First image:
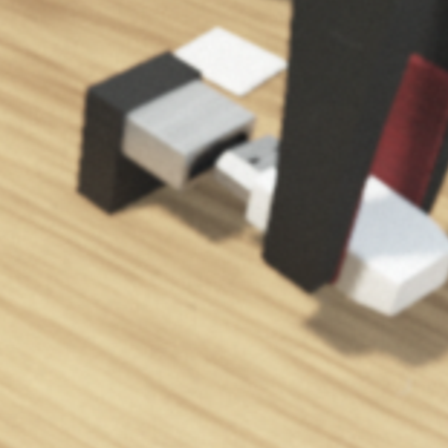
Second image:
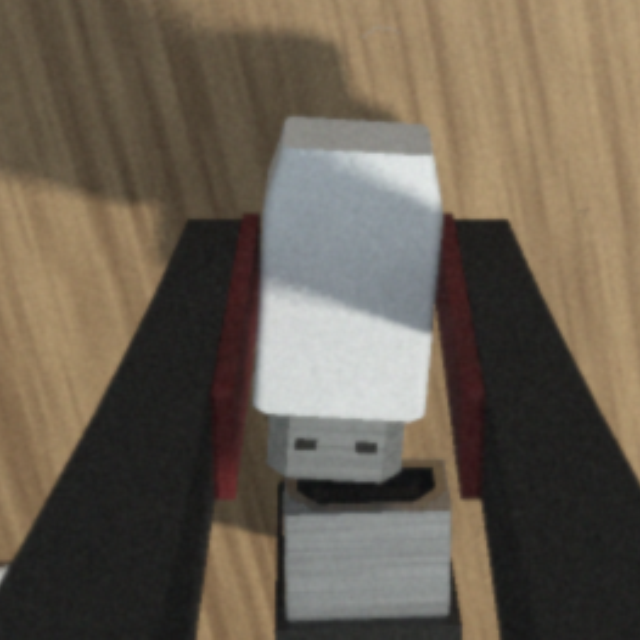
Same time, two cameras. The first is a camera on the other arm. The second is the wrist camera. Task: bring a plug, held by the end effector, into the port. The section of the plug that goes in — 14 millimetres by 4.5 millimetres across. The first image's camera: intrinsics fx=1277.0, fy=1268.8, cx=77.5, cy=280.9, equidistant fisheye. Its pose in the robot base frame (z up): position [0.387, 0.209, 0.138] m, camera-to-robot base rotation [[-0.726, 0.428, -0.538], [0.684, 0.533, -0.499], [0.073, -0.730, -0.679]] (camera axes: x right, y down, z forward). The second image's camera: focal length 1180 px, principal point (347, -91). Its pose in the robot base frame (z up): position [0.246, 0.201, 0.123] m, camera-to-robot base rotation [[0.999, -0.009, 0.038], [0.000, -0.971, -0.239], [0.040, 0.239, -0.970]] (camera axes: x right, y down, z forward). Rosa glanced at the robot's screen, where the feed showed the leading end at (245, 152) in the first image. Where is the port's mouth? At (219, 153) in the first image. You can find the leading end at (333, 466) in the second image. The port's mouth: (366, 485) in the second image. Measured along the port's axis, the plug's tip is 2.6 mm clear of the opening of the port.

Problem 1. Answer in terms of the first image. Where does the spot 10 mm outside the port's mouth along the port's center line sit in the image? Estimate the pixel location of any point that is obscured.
(266, 184)
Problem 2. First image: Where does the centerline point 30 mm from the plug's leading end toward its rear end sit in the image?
(385, 253)
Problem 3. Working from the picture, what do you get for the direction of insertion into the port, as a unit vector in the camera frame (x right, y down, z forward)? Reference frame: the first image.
[-0.68, -0.53, 0.50]
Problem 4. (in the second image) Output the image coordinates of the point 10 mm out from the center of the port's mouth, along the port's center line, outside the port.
(366, 403)
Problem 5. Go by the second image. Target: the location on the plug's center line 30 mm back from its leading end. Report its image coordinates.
(352, 206)
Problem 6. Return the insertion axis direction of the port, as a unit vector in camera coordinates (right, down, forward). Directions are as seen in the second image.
[0.00, 0.97, 0.24]
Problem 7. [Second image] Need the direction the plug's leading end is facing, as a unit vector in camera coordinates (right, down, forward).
[-0.06, 0.97, 0.24]
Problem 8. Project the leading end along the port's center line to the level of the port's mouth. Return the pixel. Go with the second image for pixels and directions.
(333, 487)
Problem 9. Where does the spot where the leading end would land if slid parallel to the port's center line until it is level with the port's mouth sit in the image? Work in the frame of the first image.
(233, 145)
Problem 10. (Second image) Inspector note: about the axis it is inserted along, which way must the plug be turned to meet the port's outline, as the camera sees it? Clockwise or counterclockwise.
counterclockwise
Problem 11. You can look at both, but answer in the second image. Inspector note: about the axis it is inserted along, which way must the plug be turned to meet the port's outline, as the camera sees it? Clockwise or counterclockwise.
counterclockwise
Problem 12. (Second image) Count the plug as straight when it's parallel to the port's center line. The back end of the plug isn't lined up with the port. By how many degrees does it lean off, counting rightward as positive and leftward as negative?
+3.7°
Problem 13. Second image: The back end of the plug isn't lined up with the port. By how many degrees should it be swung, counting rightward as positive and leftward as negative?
-3.7°
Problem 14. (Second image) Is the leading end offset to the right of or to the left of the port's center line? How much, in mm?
Left, 3.4 mm
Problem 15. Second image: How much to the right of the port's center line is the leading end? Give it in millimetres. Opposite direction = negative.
-3.4
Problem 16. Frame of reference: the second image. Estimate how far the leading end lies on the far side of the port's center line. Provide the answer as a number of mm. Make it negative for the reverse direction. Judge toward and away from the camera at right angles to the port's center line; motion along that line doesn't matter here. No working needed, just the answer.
-0.3
